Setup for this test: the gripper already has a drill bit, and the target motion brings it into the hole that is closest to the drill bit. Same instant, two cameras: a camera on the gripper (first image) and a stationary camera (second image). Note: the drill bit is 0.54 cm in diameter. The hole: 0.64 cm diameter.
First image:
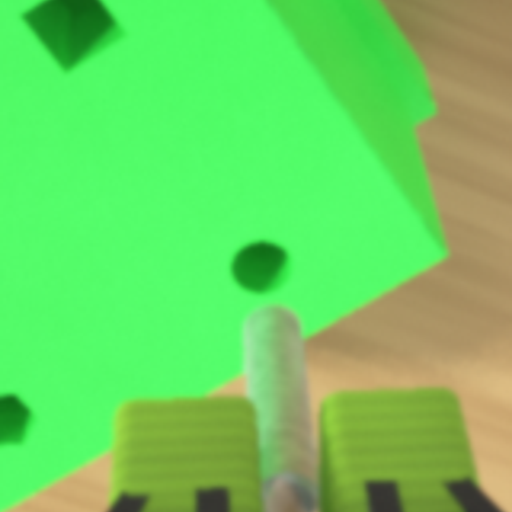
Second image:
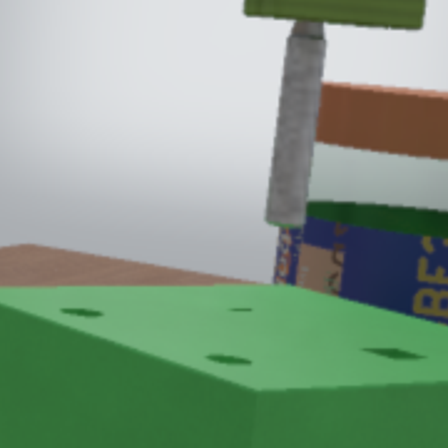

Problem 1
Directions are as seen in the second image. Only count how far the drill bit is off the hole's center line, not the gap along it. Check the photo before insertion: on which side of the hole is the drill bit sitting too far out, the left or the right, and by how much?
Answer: The right, 5.1 mm

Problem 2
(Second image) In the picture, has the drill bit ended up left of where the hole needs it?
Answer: No

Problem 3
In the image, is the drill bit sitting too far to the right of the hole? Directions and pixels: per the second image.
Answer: Yes
